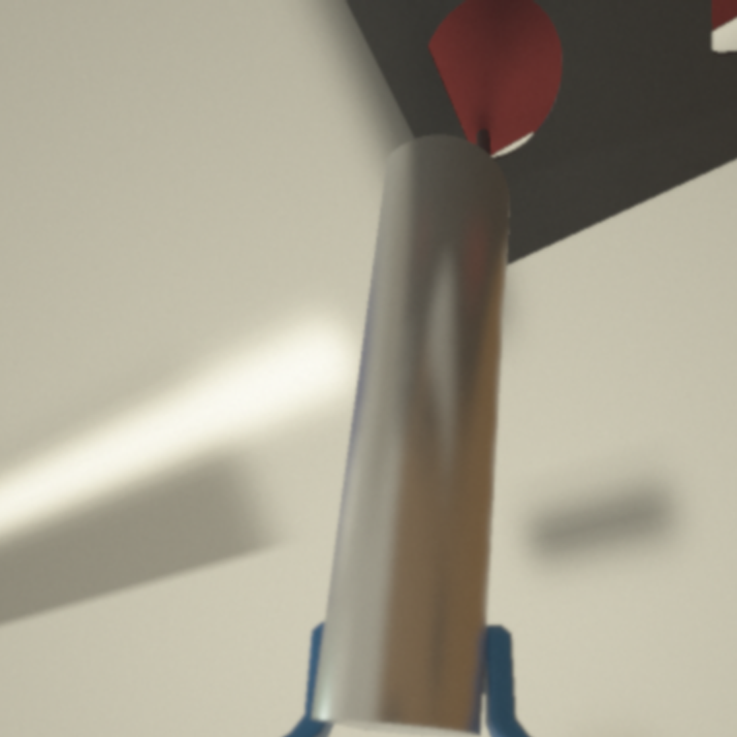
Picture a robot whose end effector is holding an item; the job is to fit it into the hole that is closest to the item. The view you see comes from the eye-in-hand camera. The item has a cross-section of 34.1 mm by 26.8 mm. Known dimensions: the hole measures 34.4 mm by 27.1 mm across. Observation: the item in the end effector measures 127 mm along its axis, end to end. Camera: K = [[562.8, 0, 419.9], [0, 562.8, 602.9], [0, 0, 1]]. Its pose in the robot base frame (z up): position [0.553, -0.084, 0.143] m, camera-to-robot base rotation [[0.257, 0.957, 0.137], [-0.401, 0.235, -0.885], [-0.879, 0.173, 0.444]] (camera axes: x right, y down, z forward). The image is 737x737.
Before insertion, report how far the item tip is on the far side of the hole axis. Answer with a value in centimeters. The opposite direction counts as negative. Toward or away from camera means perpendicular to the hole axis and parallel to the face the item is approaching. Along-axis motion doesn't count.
+0.94

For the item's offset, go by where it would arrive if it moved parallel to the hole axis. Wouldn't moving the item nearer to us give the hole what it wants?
Yes

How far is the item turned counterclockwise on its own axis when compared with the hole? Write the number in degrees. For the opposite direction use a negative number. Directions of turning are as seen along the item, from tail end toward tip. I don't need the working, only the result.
-15.3

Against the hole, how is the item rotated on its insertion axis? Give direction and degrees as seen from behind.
Clockwise 15.3°

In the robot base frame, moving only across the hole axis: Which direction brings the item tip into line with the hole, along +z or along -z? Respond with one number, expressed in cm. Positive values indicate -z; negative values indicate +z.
+1.65

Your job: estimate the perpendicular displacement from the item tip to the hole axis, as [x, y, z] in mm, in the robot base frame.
[-2.0, 3.5, -16.5]

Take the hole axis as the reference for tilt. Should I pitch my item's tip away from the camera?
Yes.

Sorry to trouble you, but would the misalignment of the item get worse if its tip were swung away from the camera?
No

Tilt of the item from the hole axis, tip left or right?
right

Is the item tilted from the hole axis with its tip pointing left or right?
right

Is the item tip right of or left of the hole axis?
left

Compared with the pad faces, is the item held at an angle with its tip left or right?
right

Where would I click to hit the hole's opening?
(490, 86)

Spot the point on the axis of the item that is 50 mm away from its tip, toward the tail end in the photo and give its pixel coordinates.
(423, 380)

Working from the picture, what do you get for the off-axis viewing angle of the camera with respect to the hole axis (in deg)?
29.1°

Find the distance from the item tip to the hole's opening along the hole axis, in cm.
2.56 cm

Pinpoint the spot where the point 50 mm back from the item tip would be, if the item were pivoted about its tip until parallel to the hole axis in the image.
(448, 372)

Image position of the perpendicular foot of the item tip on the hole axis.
(497, 158)

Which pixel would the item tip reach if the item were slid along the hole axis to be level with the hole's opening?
(437, 138)

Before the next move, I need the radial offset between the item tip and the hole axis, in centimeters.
1.70 cm
